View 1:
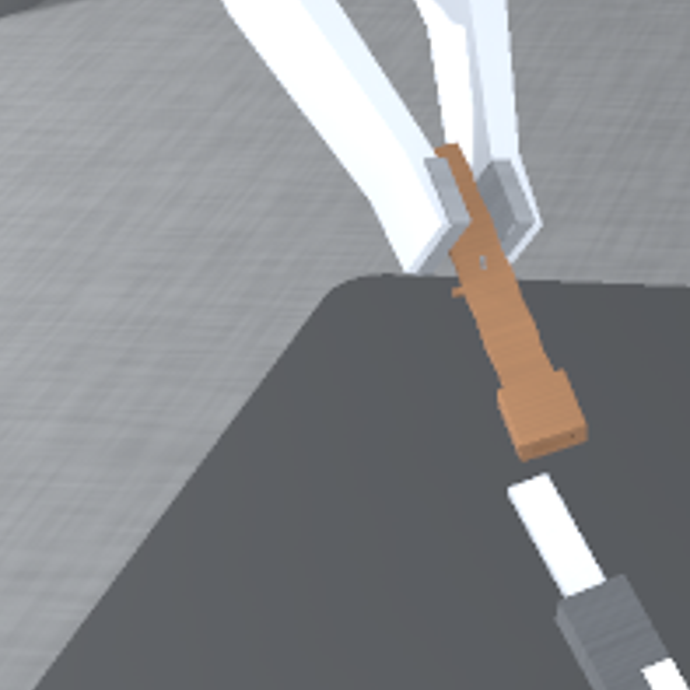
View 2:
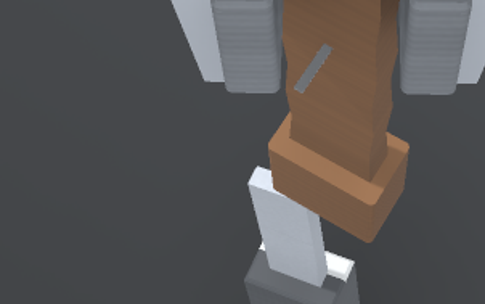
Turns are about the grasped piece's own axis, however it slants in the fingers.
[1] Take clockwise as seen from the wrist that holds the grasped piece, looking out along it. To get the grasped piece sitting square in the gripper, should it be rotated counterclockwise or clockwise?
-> Counterclockwise

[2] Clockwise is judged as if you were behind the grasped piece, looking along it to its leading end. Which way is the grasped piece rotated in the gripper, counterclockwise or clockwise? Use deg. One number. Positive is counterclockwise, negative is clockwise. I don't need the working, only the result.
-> -30

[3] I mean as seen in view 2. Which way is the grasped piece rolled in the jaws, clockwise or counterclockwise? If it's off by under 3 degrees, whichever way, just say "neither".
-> Clockwise

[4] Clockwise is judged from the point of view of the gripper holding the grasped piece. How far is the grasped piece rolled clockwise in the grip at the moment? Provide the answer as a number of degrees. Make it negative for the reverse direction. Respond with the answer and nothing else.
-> 30
